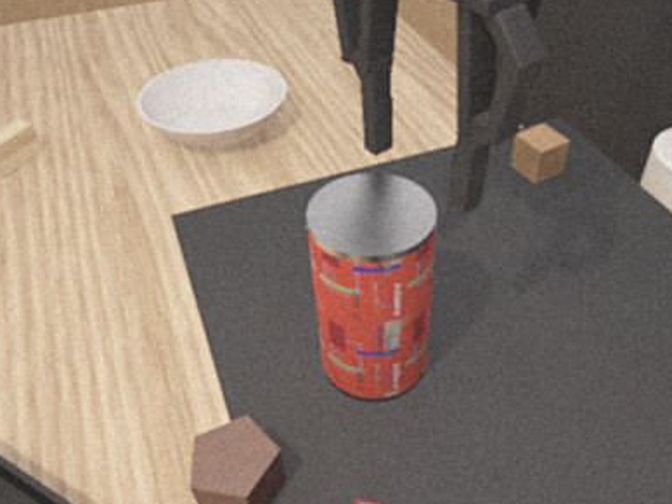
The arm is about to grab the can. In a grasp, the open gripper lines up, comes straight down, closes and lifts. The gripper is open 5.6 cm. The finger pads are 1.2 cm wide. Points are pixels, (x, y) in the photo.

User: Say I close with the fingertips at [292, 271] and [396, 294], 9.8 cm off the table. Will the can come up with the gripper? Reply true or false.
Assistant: false
